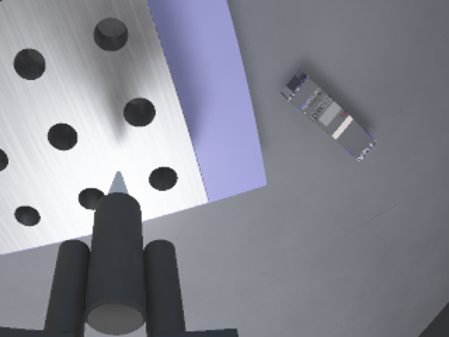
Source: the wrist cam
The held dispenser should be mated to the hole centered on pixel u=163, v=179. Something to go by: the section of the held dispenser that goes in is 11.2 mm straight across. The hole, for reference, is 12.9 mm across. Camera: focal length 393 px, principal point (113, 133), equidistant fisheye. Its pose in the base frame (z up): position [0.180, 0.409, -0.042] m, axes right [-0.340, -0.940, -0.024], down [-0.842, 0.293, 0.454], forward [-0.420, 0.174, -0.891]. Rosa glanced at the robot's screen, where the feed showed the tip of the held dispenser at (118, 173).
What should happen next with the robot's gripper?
Shift the held dispenser 0.0183 m right and 0.0108 m away from the camera. Then slide it straight in.

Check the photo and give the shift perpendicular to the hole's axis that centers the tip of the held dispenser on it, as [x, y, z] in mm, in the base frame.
[-15.0, -15.0, 0.0]

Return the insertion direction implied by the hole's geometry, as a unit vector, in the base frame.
[0.00, 0.00, -1.00]

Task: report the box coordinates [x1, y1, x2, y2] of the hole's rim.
[148, 166, 177, 191]

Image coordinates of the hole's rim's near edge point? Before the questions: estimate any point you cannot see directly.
(162, 166)

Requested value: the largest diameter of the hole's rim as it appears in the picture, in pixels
30

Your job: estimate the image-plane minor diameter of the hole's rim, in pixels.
24

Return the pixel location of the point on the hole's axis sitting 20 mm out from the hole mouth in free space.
(167, 207)

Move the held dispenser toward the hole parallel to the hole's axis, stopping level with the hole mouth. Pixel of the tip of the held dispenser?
(119, 160)

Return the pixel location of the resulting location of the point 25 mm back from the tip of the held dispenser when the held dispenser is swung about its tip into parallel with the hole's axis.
(117, 212)
